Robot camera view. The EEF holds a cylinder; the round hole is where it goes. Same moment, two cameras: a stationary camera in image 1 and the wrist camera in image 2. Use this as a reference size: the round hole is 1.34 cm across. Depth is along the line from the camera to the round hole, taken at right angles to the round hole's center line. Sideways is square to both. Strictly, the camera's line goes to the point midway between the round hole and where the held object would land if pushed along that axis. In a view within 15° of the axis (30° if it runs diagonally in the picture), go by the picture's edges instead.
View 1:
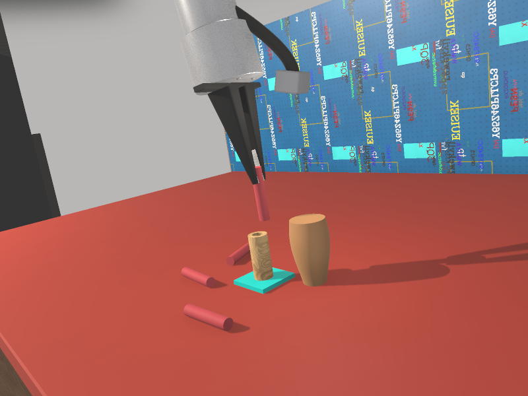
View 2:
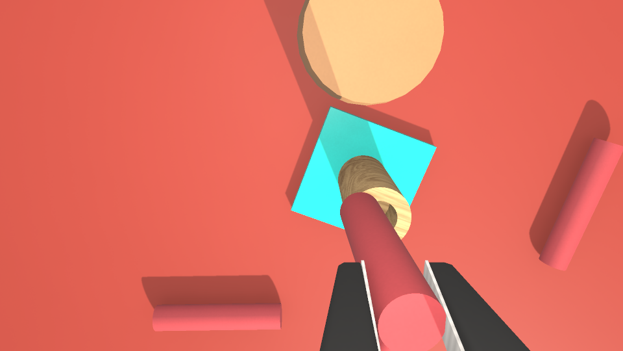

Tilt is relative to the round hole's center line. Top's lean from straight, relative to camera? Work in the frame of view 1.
2° toward the camera.
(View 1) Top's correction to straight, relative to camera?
2° away from the camera.
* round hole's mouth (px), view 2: (378, 218)
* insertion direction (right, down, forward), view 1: [0.14, 0.97, 0.20]
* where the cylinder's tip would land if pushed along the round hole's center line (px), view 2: (355, 196)
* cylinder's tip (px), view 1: (264, 219)
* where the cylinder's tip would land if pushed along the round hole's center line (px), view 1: (266, 231)
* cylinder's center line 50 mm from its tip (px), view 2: (394, 286)
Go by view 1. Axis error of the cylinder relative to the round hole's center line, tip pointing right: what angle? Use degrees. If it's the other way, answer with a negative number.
1
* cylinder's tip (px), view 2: (359, 211)
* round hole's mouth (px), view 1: (257, 234)
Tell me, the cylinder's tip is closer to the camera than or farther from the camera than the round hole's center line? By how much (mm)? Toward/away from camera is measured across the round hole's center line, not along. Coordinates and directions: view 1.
farther, 3.7 mm
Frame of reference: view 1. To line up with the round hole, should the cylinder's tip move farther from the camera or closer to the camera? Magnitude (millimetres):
closer, 3.7 mm
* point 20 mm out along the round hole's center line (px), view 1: (254, 218)
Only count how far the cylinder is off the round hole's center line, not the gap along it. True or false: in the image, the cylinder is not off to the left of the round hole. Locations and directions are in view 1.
True
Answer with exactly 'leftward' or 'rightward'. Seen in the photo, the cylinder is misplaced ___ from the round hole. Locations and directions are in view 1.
rightward
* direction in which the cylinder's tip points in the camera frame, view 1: [0.17, 0.96, 0.24]
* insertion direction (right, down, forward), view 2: [0.00, -0.25, 0.97]
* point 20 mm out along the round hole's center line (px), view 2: (388, 239)
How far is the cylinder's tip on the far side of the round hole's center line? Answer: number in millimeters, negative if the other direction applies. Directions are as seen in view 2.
-10.8
